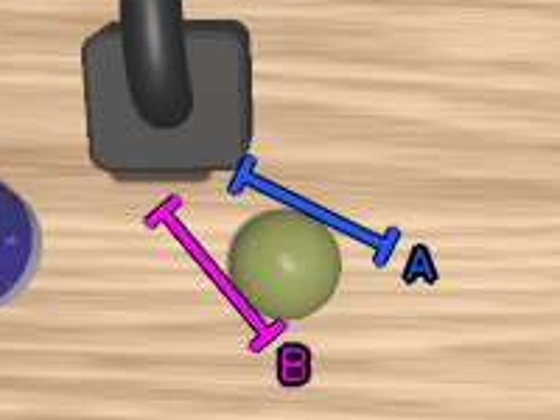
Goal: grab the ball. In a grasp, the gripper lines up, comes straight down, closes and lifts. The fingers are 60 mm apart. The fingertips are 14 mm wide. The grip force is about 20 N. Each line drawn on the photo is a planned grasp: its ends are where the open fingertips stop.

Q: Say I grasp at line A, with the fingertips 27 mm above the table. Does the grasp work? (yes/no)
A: no
